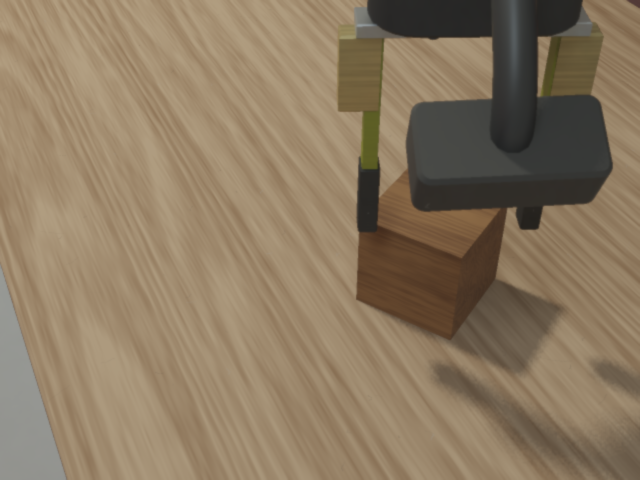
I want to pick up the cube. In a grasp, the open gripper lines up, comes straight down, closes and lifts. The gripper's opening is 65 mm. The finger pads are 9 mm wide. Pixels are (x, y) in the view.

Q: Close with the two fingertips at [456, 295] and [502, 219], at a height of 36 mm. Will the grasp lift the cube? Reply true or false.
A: true
